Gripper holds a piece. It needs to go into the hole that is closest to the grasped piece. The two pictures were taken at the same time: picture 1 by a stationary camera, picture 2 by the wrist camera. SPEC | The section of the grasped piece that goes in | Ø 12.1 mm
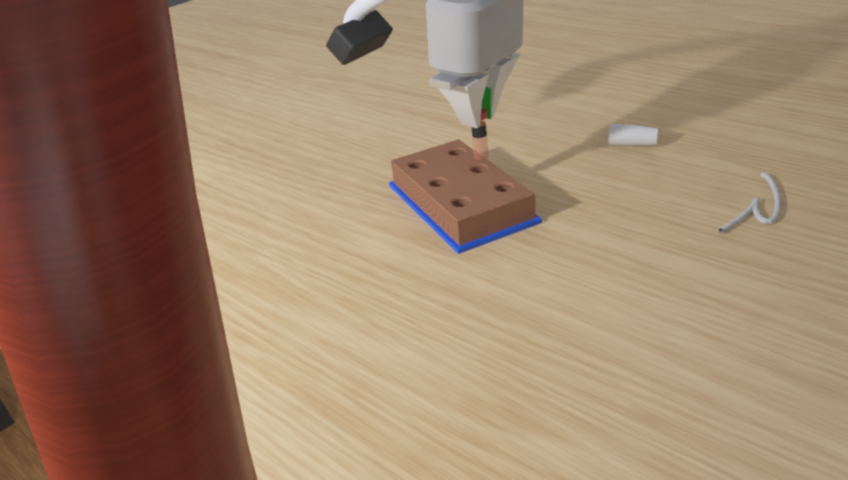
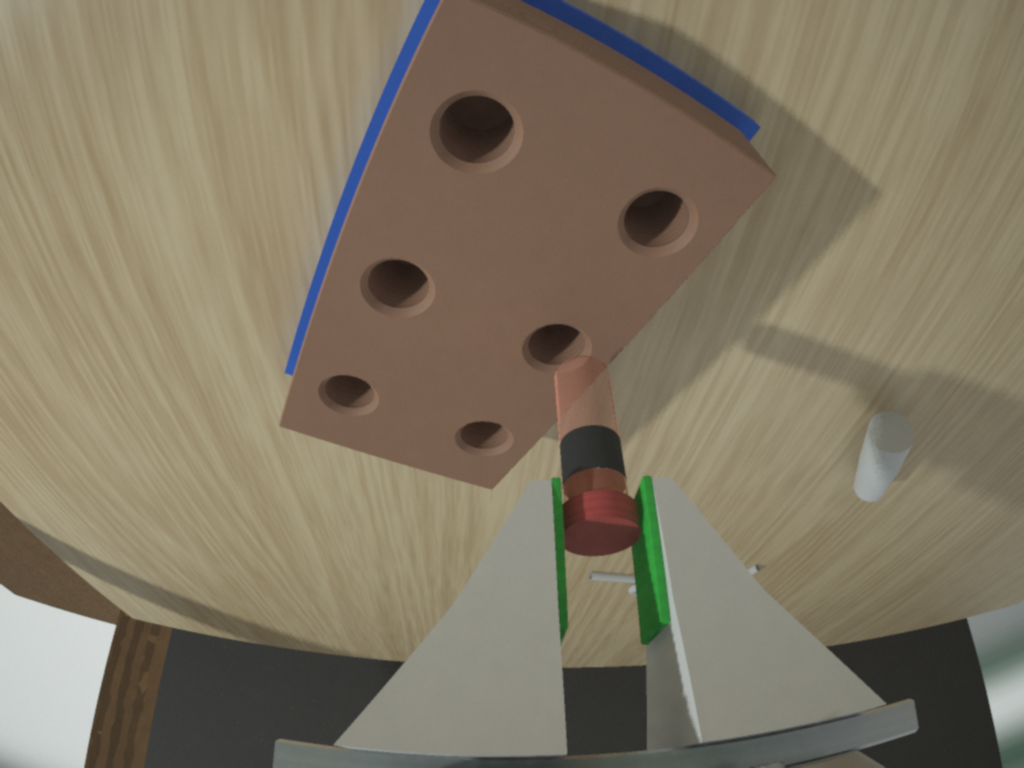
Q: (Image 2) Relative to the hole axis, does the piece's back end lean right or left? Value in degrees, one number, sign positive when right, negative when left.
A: 1
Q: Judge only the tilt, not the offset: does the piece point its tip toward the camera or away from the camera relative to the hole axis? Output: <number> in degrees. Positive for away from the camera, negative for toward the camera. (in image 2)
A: 2
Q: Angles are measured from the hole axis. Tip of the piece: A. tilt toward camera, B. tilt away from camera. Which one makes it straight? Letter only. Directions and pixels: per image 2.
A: A
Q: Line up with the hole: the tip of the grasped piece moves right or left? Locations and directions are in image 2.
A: left
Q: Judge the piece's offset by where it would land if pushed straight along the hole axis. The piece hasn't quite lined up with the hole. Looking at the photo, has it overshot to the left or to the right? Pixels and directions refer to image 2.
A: It has overshot to the right.
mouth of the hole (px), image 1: (479, 168)
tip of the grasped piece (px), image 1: (481, 157)
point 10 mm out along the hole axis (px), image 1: (478, 157)
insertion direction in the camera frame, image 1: [0.10, 0.83, 0.55]
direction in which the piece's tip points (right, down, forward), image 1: [0.13, 0.84, 0.52]
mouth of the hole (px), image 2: (557, 349)
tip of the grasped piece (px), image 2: (581, 373)
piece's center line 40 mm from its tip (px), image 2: (599, 532)
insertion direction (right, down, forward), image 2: [0.01, -0.75, 0.66]
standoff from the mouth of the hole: 7.8 mm
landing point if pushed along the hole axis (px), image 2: (578, 349)
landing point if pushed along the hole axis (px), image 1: (482, 165)
